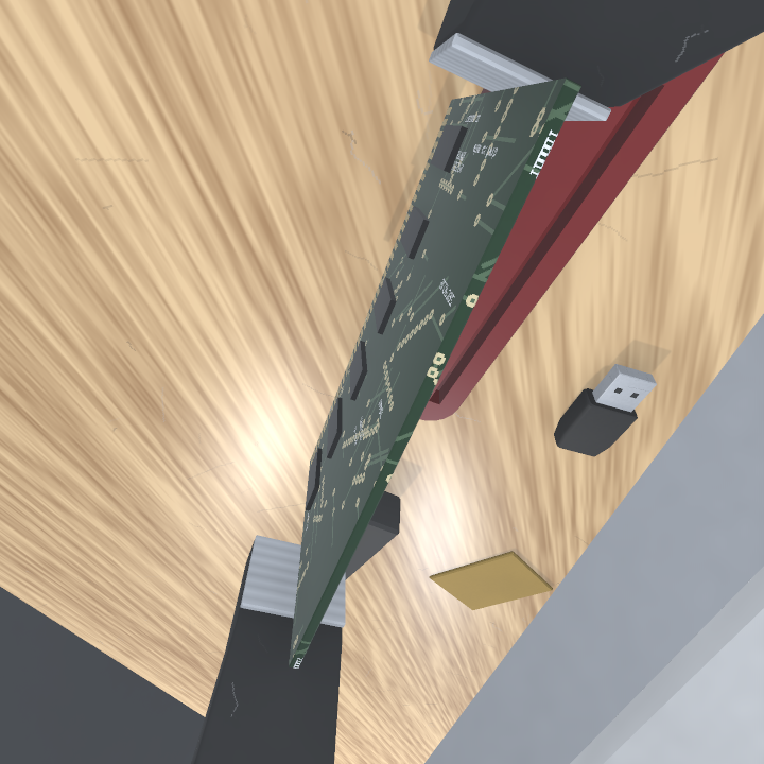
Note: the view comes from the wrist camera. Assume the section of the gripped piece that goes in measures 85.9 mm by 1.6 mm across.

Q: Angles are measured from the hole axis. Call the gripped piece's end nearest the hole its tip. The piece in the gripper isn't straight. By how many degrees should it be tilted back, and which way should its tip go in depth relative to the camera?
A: 13.2°, tip toward the camera
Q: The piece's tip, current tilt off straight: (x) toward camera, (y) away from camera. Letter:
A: y
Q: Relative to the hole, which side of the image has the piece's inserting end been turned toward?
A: Left
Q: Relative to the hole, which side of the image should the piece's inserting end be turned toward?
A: Right
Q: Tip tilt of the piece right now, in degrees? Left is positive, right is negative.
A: +9.2°
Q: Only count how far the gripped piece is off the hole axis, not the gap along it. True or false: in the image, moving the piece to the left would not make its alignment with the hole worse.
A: False
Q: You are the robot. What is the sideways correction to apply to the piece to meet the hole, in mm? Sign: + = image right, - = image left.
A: +33 mm
